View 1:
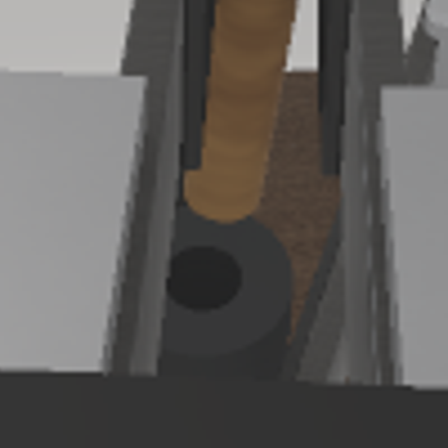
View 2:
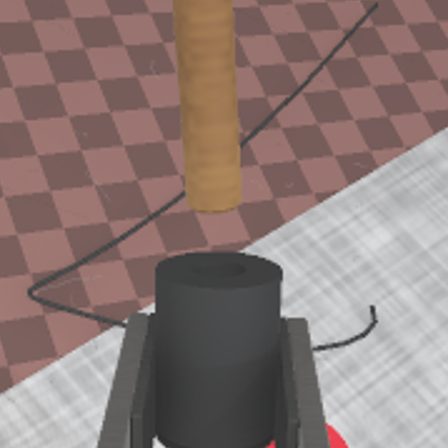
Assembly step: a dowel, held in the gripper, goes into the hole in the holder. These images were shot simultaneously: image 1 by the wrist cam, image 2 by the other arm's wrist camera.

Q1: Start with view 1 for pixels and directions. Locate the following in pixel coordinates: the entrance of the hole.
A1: (202, 277)

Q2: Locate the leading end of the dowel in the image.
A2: (221, 195)

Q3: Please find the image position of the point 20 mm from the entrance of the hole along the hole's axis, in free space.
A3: (204, 145)

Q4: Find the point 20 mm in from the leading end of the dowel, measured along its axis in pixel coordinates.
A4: (247, 45)

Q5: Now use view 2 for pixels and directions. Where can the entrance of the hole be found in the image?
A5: (219, 269)

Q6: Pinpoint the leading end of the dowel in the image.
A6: (214, 206)

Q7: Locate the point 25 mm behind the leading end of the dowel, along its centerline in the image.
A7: (203, 7)

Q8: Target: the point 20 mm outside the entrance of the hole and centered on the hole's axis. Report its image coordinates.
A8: (222, 120)

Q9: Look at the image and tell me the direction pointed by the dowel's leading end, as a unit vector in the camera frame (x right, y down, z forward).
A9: [0.06, 0.89, 0.45]

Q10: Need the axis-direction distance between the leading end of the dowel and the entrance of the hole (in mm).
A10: 9 mm

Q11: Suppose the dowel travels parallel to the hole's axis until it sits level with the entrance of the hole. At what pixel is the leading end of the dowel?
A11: (213, 275)

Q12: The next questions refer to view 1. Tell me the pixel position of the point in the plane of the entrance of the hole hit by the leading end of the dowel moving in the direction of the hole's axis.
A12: (220, 255)

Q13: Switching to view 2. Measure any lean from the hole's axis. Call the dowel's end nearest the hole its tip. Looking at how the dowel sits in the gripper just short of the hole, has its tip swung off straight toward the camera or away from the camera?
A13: Its tip has swung 4° away from the camera.

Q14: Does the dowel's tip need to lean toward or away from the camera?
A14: It needs to lean toward the camera.

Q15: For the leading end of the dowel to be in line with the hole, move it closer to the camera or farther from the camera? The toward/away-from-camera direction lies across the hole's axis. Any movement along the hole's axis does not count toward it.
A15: Farther

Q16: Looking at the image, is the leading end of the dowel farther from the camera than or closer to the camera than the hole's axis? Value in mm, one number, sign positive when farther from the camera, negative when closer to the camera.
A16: -3

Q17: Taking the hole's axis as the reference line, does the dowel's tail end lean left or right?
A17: Left

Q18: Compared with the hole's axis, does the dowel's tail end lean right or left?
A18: Left
